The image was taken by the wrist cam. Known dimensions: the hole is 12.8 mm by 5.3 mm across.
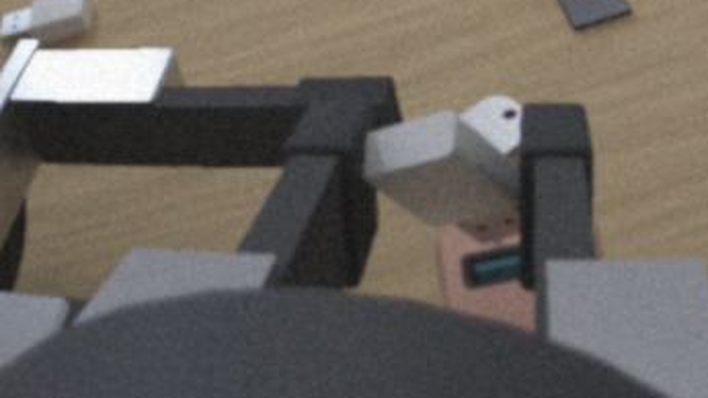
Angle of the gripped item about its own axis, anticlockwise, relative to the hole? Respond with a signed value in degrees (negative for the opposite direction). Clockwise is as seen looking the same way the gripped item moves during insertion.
-10
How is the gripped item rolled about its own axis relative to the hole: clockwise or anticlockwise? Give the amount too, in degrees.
Clockwise, 10°
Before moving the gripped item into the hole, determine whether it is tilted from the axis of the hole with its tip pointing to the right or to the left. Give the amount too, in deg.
Right, 22°
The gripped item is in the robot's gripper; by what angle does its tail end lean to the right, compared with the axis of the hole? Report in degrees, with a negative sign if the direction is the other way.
-22
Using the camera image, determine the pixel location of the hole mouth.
[502, 264]
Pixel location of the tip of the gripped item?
[511, 225]
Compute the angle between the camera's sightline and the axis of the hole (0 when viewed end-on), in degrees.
28°
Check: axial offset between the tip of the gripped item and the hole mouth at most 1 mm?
No
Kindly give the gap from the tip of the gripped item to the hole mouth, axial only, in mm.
13.5 mm
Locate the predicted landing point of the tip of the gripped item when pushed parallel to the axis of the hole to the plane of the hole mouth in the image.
[521, 260]
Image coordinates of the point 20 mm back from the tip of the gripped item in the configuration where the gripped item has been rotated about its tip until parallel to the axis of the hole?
[494, 162]
